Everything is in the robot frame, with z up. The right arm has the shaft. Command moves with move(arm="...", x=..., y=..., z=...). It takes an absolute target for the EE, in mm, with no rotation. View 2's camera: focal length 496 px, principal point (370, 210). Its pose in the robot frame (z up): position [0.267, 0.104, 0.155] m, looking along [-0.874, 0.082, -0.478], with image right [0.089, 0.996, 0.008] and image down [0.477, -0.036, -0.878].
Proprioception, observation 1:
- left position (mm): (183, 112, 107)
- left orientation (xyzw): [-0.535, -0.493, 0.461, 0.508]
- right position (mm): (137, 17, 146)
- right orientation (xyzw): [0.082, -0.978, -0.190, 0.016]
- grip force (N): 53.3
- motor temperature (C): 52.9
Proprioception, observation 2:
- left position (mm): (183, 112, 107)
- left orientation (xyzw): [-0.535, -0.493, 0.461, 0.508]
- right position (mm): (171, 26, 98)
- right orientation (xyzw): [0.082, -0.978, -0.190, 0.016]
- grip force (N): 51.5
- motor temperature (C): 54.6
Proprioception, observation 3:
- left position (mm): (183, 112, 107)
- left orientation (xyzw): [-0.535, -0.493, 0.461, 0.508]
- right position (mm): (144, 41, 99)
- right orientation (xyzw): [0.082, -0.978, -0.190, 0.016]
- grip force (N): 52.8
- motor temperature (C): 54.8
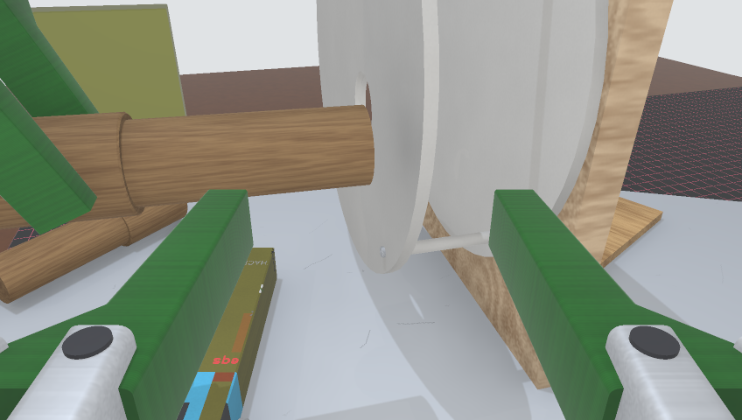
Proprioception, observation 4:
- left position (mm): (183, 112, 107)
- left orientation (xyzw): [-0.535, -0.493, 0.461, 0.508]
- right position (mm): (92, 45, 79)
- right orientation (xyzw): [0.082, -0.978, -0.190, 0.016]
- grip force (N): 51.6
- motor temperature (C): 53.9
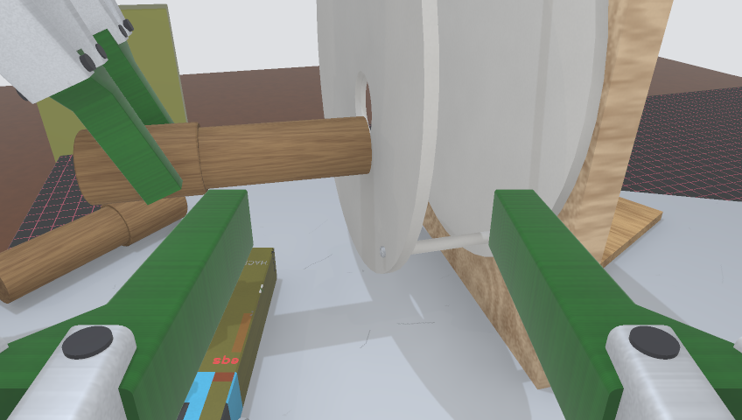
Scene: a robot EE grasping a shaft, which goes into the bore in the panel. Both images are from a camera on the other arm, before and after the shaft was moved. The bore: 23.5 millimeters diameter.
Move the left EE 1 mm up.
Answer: move(arm="left", x=183, y=112, z=108)

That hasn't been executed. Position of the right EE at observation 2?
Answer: (171, 26, 98)
